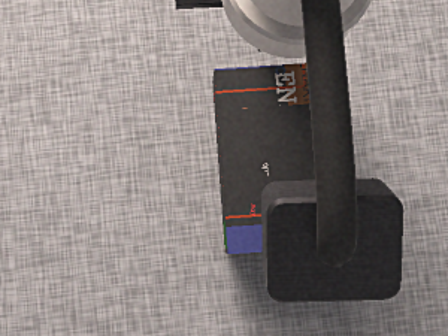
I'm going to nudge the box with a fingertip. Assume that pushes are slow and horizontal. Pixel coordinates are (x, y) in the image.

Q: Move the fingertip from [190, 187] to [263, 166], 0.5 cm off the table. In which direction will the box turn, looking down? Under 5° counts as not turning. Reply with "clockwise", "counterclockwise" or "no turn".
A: no turn
